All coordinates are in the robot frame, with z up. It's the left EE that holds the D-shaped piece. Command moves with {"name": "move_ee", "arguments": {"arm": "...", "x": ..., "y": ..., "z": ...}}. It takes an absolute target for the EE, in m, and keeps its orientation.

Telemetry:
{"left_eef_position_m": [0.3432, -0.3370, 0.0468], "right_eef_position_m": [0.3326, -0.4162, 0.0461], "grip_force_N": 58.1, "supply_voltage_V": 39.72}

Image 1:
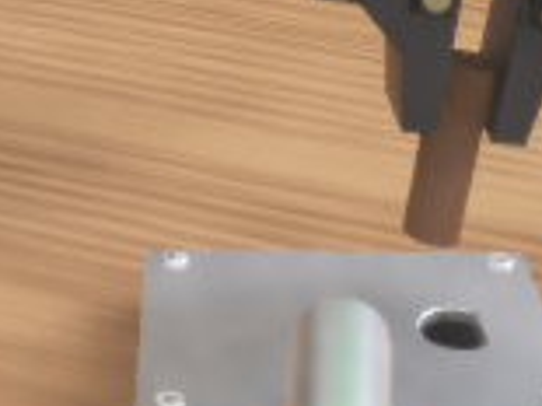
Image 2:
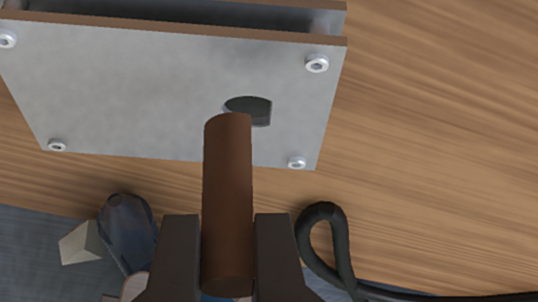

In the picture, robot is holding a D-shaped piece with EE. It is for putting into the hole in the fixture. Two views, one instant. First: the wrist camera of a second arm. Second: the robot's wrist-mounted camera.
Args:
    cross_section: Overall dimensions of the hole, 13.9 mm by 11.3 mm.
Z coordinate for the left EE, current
0.0468

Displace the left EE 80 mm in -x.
{"name": "move_ee", "arguments": {"arm": "left", "x": 0.2632, "y": -0.3370, "z": 0.0468}}
